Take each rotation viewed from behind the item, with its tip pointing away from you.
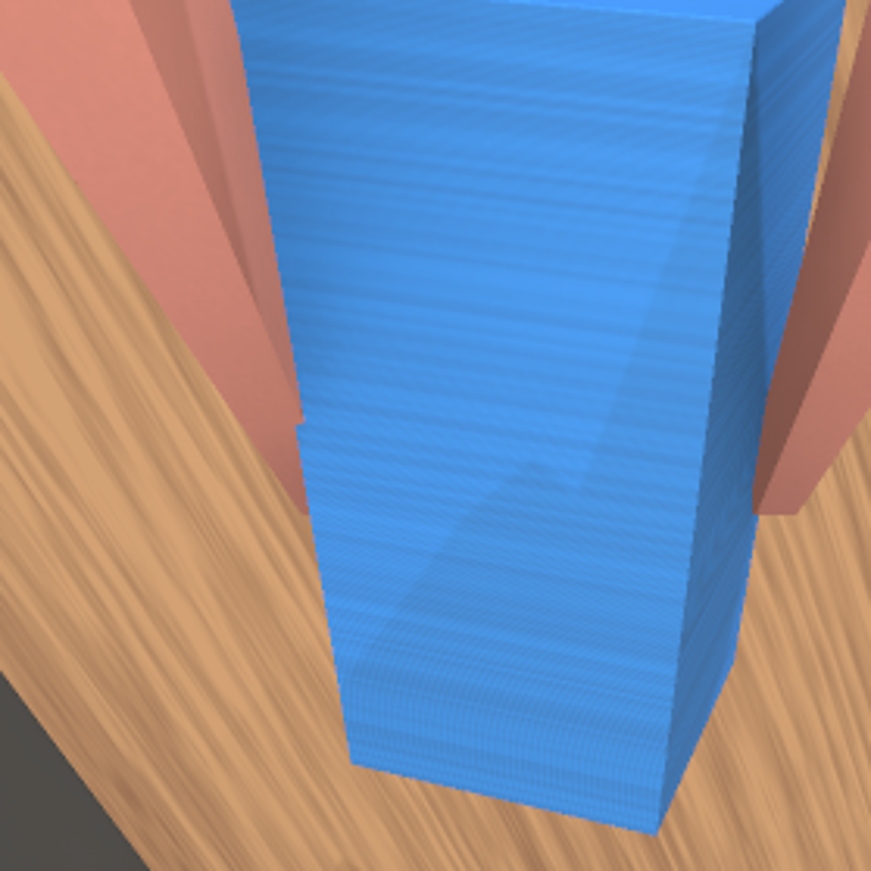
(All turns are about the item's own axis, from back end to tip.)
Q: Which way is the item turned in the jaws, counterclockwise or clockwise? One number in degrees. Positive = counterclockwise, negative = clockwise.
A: -19
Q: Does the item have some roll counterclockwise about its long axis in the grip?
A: no
